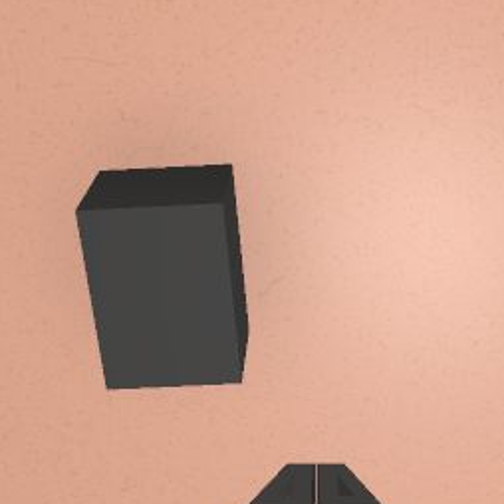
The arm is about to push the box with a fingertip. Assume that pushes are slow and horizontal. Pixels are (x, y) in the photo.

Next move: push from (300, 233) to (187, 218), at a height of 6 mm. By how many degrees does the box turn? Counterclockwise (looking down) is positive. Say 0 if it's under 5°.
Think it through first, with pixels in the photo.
In the photo, it goes mostly left.
The center of mass is at (169, 275). Projected to the push's height, it's at (174, 261).
The push's line passes above the center of mass.
Pushing left, above the center of mass, turns it counterclockwise.
Answer: 38
